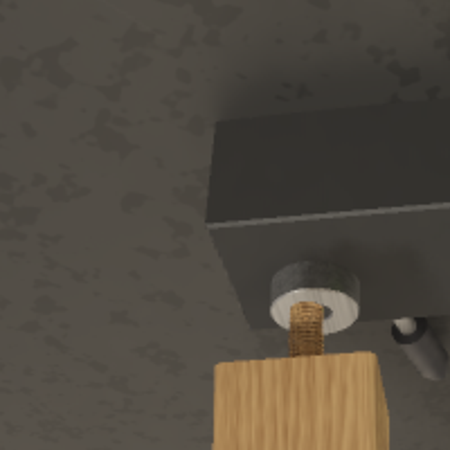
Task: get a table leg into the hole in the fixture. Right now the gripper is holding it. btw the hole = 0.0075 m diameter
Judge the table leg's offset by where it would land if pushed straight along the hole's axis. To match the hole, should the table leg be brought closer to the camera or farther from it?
Farther
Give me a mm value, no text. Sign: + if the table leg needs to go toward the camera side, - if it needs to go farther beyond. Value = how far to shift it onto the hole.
-39
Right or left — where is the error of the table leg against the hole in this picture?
Left
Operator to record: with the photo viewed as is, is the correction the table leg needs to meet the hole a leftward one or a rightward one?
Rightward
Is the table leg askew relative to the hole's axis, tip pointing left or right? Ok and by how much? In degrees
1° left
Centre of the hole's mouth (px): (314, 313)
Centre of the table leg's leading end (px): (306, 309)
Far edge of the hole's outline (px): (314, 321)
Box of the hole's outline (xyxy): [298, 304, 331, 321]
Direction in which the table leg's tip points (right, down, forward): [-0.01, -0.81, 0.58]
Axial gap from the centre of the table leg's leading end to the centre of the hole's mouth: 23 mm
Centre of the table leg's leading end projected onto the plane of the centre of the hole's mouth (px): (307, 206)
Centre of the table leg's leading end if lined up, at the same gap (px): (314, 405)
